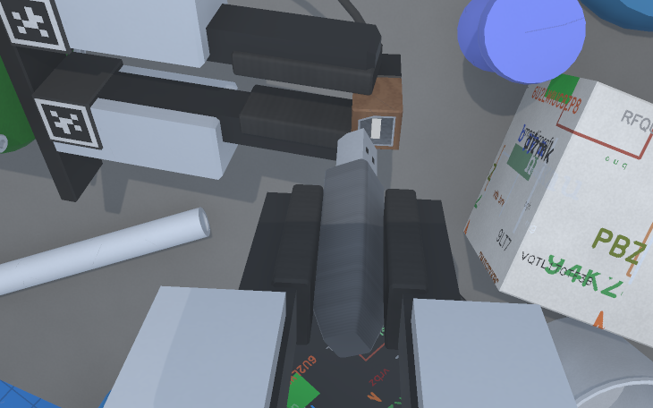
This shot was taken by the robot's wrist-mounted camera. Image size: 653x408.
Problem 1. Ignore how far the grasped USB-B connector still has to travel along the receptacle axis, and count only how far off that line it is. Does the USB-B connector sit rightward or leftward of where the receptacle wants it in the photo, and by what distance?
Leftward, 4.6 mm

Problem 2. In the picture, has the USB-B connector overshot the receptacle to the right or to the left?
It has overshot to the left.

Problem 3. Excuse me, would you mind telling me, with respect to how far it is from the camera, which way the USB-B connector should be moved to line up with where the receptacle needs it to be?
Nearer the camera

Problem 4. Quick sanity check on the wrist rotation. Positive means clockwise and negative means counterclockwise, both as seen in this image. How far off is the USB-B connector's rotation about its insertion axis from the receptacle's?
-26°

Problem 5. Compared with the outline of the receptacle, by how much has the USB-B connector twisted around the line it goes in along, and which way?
Anticlockwise, 26°.
